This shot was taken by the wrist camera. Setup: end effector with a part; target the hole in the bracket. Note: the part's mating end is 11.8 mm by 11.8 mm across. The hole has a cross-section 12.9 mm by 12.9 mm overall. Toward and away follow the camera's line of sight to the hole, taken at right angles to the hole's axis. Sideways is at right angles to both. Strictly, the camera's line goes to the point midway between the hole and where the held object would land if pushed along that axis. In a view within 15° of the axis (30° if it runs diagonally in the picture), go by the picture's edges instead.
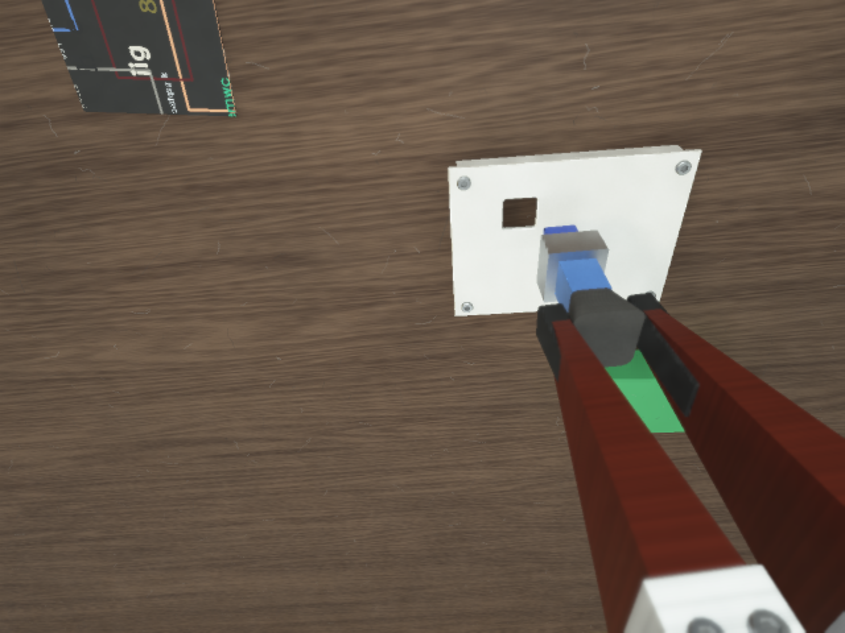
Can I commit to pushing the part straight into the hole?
Not yet. Swing the part's rear end 3 degrees closer to the camera, pivoting on its tip. Shift the part 9.9 mm left and 10.1 mm closer to the camera. Then guide it straight in.
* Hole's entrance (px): [520, 214]
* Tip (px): [557, 239]
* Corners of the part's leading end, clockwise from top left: [544, 227], [574, 224], [571, 250], [541, 252]
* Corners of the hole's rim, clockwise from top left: [503, 199], [538, 197], [535, 228], [502, 230]
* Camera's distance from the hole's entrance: 19.8 cm
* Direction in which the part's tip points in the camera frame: [-0.04, -0.66, 0.75]
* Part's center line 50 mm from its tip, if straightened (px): [593, 325]
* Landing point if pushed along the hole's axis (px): [552, 225]
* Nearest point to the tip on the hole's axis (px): [524, 227]
